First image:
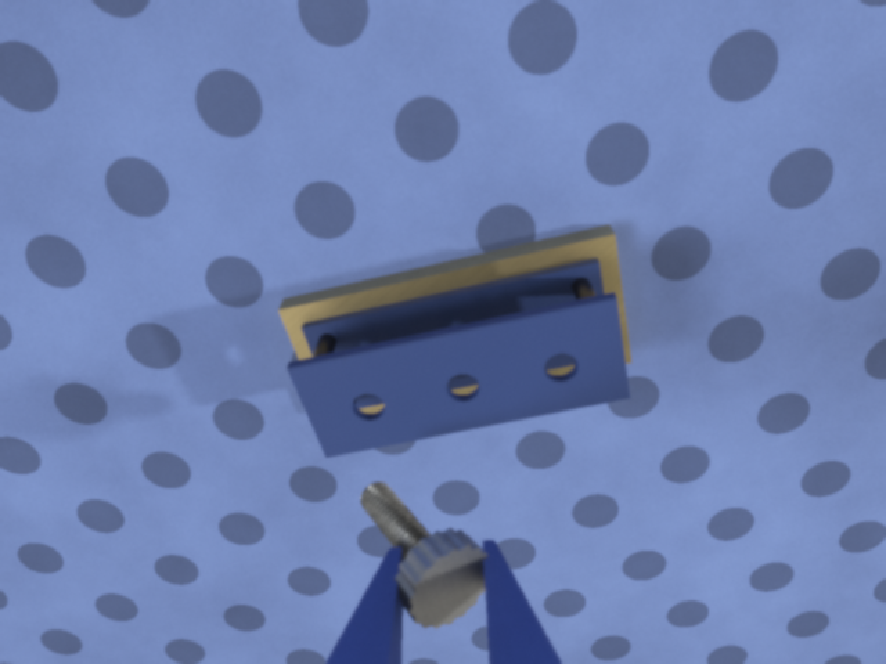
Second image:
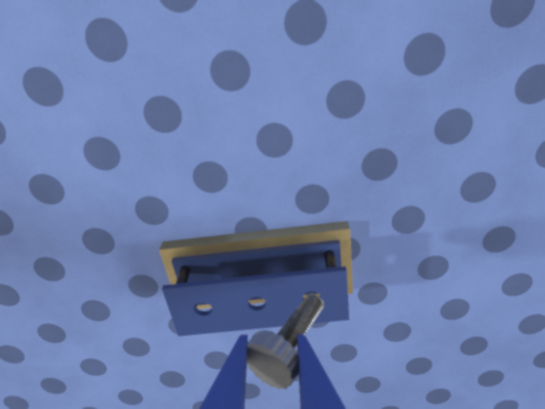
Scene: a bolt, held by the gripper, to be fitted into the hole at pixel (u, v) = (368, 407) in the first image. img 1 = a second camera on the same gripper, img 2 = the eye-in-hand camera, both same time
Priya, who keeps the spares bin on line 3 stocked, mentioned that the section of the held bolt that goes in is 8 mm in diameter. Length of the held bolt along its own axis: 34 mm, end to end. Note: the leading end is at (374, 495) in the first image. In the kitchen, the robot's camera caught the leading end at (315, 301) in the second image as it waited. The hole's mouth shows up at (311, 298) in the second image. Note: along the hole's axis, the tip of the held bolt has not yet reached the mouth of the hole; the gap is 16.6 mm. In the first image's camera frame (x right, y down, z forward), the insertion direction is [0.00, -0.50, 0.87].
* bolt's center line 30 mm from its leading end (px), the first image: (440, 574)
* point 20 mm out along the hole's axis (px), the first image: (359, 460)
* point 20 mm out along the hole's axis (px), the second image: (315, 333)
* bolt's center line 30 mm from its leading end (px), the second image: (273, 356)
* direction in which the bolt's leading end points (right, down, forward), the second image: [0.53, -0.45, 0.72]
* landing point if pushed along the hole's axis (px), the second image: (311, 273)
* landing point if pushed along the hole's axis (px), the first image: (379, 449)

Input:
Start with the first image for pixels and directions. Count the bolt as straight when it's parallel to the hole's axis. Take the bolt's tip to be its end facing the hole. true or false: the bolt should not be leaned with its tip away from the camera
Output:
true

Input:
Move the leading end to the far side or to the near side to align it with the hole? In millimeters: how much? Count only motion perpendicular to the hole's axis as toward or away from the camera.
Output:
near side, 13.1 mm

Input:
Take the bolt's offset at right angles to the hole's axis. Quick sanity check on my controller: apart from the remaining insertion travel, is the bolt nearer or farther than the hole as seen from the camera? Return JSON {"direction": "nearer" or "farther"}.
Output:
{"direction": "farther"}

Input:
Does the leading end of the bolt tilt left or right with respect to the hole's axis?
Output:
left

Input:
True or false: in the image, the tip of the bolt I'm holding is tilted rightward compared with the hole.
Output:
False
